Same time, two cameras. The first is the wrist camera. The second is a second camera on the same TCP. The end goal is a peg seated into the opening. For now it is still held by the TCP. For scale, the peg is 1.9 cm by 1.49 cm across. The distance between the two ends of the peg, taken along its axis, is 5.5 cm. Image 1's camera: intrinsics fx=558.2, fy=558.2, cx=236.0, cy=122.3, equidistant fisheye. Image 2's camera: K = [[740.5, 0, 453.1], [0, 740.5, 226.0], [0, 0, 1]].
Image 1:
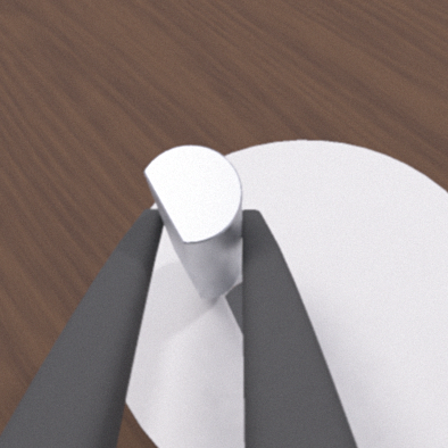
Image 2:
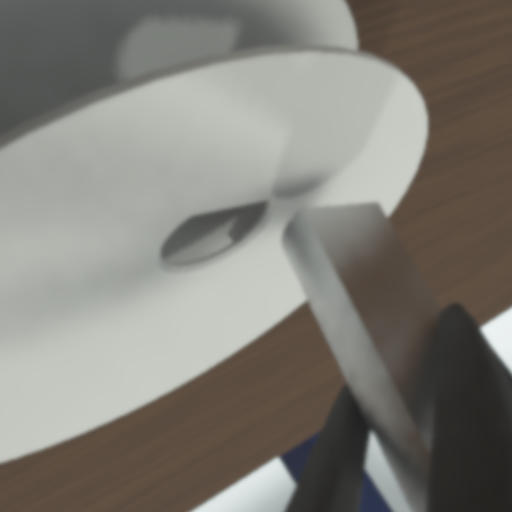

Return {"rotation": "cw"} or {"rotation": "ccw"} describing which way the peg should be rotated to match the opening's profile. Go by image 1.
{"rotation": "cw"}

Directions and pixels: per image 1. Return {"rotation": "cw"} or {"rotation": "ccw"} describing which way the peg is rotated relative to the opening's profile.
{"rotation": "ccw"}

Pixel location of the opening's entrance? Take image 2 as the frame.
(219, 232)

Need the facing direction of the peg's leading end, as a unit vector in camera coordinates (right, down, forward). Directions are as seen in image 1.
[0.00, 0.47, 0.88]

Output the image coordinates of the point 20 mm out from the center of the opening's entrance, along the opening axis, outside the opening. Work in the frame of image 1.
(256, 281)

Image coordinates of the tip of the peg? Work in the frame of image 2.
(330, 223)

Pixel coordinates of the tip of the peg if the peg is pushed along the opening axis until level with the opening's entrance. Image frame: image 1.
(207, 278)

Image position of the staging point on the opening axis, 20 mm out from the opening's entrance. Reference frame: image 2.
(280, 324)

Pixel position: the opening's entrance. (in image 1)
(256, 311)

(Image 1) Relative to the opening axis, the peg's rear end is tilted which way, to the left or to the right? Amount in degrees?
right, 1°

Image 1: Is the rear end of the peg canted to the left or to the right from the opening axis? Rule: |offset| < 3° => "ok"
ok

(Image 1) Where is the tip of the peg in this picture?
(205, 265)

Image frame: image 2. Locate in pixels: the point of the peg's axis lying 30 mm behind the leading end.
(405, 363)

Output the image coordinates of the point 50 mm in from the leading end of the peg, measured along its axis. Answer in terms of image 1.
(191, 201)

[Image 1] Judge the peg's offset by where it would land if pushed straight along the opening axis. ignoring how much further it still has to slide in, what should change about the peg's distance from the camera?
make it closer

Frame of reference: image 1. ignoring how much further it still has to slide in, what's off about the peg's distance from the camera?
it's too far

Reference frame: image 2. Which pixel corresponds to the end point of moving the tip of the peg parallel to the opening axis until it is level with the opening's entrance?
(305, 188)

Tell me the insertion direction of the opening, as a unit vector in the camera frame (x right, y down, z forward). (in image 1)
[0.04, 0.65, 0.75]

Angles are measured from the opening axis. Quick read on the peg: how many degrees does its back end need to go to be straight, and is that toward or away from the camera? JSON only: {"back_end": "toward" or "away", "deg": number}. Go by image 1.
{"back_end": "away", "deg": 13}

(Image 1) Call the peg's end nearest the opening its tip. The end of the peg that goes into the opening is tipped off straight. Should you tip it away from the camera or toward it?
toward

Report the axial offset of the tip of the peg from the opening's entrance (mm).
8 mm

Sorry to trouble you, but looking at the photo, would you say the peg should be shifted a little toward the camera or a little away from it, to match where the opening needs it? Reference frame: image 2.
toward
